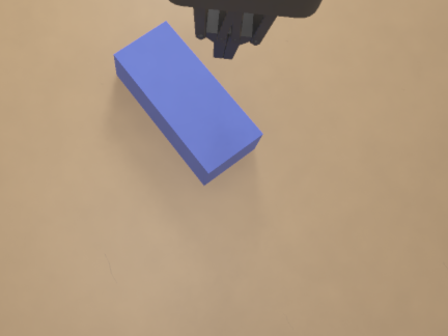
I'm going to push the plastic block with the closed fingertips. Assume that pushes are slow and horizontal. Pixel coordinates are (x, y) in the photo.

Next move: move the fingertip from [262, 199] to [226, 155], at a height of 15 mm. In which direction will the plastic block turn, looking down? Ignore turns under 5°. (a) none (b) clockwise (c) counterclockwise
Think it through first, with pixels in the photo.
In the photo, it goes mostly up.
The center of mass is at [184, 102].
The push's line passes through the center of mass.
Pushing up, through the center of mass, slides it with almost no turn.
Answer: a
